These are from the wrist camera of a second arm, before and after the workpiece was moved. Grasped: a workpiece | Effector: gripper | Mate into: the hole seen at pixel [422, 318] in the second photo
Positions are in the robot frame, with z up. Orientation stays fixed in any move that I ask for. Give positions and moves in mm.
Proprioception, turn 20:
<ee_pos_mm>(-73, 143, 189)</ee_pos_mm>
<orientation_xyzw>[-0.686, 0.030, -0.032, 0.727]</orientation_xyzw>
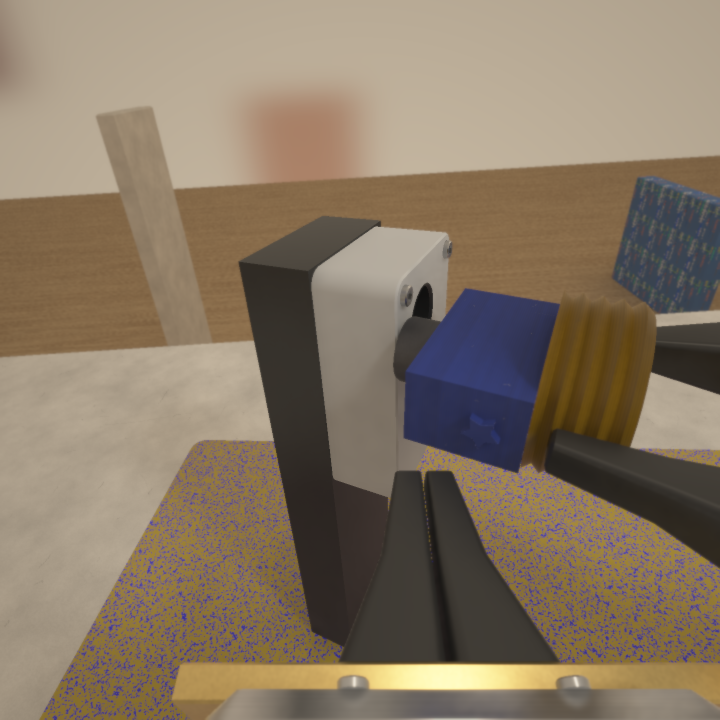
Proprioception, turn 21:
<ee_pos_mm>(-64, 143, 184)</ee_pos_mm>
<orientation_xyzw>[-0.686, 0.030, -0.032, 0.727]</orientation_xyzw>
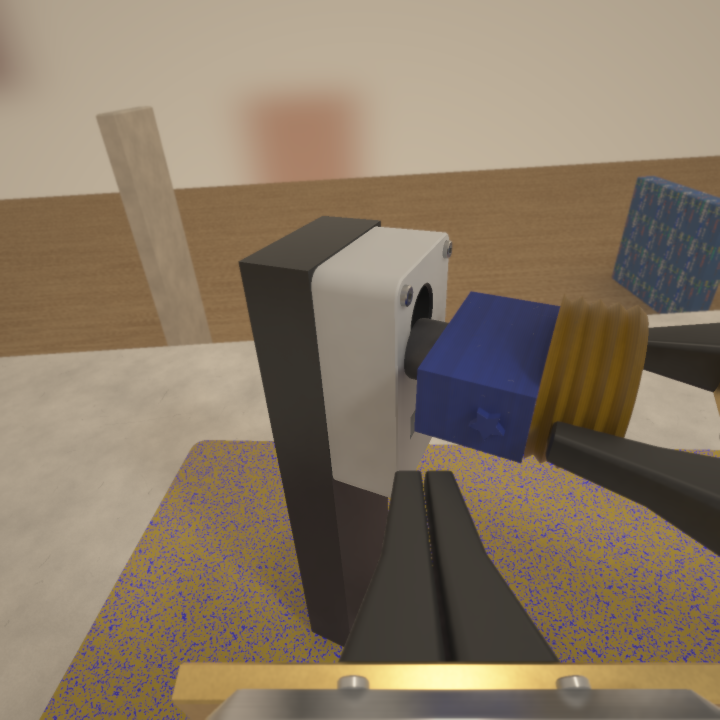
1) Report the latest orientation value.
[-0.686, 0.030, -0.032, 0.727]
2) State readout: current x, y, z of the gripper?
(-64, 143, 184)
